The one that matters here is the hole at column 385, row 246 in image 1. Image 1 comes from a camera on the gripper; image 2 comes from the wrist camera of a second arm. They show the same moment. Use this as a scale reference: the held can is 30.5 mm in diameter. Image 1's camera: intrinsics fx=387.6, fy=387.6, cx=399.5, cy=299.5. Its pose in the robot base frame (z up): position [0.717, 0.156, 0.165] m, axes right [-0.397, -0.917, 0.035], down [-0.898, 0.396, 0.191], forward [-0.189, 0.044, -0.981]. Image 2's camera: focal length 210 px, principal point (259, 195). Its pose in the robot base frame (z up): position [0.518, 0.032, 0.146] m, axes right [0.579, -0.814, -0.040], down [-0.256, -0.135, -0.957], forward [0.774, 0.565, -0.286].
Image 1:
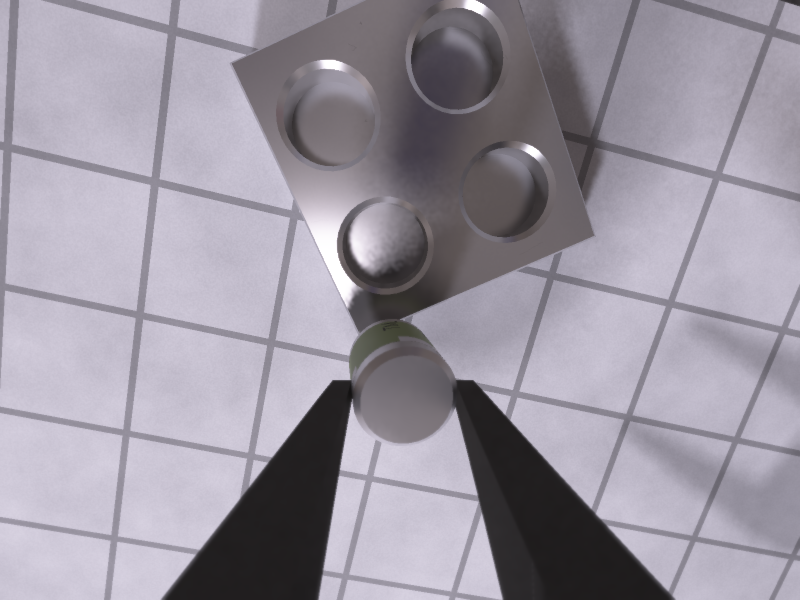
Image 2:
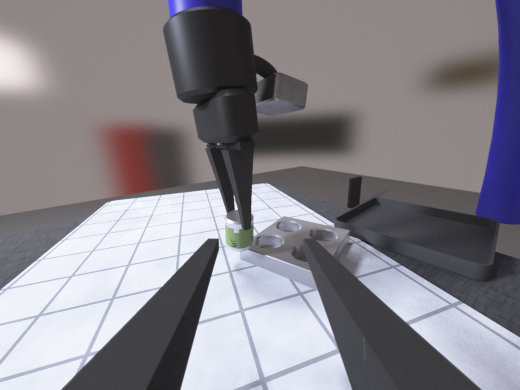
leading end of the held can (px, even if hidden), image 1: (390, 357)
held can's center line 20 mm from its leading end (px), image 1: (398, 378)
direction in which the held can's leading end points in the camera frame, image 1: [-0.16, -0.19, 0.97]
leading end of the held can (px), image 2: (239, 244)
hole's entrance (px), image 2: (269, 240)
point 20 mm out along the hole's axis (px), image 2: (268, 225)
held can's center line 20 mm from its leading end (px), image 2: (239, 228)
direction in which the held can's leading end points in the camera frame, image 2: [-0.02, 0.92, 0.39]
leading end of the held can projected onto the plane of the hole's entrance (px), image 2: (240, 251)
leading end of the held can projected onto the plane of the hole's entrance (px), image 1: (389, 349)
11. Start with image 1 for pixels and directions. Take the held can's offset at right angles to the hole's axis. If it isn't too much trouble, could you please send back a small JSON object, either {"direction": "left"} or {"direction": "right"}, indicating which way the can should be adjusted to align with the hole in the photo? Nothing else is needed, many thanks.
{"direction": "left"}
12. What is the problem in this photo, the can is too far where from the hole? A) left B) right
B
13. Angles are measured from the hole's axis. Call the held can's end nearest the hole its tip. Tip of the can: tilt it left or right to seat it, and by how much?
Right by 7°
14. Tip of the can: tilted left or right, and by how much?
Left by 7°
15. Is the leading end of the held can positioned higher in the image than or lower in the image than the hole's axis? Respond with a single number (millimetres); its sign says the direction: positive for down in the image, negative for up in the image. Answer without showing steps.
+40
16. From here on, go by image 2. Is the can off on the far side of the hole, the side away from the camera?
No
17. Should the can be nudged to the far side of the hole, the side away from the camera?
Yes
